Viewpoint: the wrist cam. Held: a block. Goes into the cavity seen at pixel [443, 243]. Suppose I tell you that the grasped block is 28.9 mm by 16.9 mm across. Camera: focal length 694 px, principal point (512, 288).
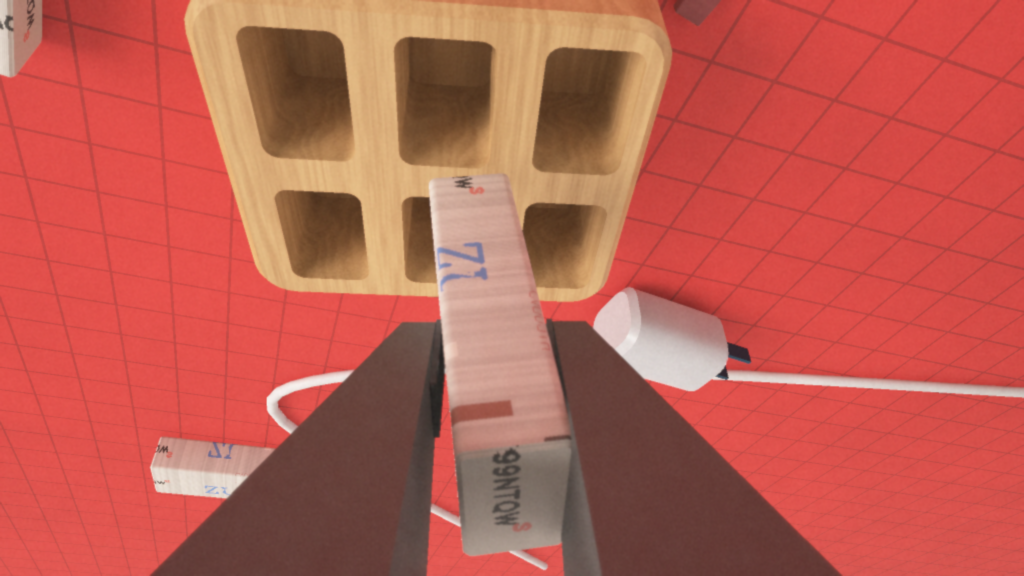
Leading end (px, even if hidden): (470, 228)
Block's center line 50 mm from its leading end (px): (499, 405)
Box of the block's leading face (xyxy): [432, 174, 505, 277]
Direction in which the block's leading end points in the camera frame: [-0.14, -0.67, 0.73]
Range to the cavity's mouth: 18.4 cm
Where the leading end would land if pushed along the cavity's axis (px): (472, 178)
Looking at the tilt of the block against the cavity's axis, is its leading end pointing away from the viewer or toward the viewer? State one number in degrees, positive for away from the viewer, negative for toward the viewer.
+9
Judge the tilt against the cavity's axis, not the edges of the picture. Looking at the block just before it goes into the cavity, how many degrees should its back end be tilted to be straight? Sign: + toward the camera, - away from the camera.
-9°
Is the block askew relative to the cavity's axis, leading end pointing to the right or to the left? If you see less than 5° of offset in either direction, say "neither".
Left
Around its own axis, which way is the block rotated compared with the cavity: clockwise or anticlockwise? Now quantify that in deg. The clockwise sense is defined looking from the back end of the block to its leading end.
Anticlockwise, 4°
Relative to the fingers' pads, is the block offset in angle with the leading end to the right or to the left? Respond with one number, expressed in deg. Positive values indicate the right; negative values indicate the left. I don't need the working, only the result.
-7
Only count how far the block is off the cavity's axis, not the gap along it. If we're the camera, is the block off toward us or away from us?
toward us
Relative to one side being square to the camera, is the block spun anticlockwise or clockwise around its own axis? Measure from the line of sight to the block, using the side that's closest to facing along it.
Clockwise
